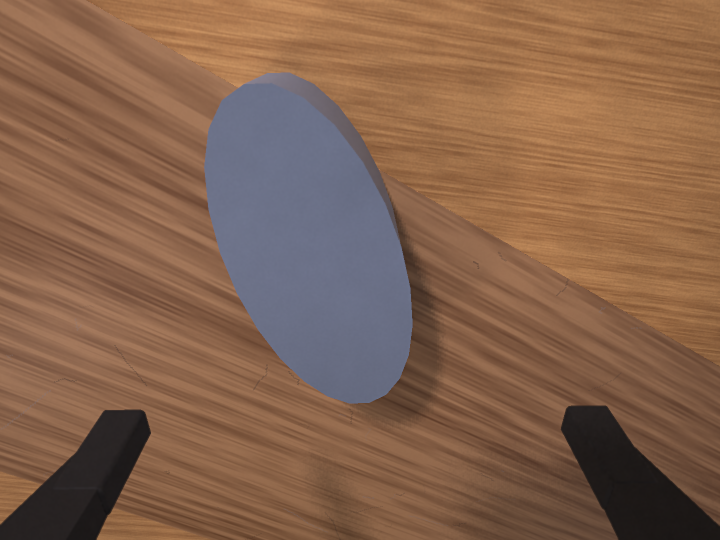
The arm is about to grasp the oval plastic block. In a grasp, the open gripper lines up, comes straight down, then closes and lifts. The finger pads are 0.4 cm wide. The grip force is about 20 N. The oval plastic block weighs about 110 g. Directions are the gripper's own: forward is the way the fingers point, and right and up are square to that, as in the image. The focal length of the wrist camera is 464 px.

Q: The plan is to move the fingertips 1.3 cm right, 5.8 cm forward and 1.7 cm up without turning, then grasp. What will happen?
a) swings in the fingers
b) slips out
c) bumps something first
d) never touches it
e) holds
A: c

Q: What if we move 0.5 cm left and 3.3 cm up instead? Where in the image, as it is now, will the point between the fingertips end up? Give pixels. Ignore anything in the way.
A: [328, 279]

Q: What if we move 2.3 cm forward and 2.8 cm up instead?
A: [355, 251]

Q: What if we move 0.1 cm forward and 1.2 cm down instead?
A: [356, 454]

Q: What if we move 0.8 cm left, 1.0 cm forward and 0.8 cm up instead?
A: [321, 358]
